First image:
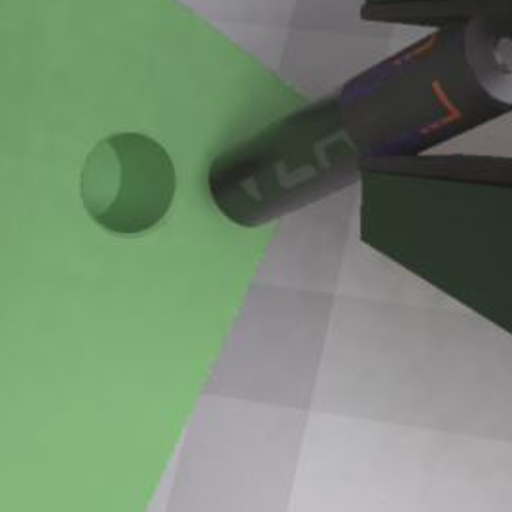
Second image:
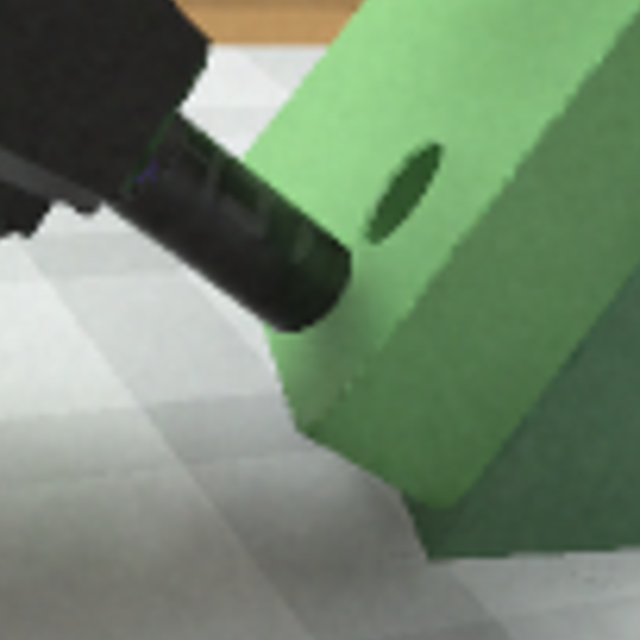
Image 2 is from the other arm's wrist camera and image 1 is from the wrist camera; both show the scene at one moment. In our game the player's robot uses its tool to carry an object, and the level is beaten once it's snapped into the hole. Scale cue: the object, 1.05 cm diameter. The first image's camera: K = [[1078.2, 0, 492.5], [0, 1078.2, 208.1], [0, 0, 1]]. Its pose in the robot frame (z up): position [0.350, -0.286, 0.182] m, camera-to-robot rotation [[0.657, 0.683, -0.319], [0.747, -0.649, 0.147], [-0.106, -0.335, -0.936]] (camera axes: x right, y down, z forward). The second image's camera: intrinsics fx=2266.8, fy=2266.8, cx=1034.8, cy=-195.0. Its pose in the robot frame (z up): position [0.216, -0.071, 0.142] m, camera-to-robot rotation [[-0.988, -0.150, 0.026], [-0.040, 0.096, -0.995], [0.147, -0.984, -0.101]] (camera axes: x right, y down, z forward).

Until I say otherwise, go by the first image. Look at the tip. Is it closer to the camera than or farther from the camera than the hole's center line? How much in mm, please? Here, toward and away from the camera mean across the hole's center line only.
farther, 13 mm

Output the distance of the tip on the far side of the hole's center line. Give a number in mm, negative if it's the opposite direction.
13

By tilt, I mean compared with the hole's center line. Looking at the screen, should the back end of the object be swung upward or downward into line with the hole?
downward

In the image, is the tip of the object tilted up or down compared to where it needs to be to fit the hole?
down
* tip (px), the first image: (244, 187)
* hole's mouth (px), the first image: (133, 183)
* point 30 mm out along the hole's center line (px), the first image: (289, 204)
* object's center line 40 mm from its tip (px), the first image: (470, 72)
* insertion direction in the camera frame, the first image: [-0.74, -0.08, 0.67]
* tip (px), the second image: (310, 287)
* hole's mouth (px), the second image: (401, 191)
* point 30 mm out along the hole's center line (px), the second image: (154, 31)
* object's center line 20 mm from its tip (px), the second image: (176, 185)
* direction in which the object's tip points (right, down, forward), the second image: [0.41, 0.62, 0.66]
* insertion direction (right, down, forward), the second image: [0.68, 0.59, 0.43]
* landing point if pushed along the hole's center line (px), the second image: (337, 304)
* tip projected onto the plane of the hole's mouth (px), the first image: (228, 185)

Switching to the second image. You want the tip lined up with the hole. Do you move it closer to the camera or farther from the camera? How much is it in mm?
farther, 4 mm

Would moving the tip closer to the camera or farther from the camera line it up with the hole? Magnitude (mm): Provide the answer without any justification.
farther, 4 mm
